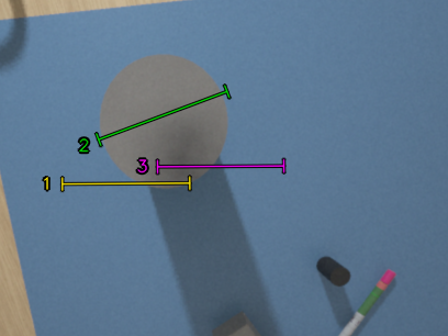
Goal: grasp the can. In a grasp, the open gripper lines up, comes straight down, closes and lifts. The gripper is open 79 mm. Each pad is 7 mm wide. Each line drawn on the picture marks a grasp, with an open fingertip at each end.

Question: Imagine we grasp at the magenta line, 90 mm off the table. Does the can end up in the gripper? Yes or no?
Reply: No
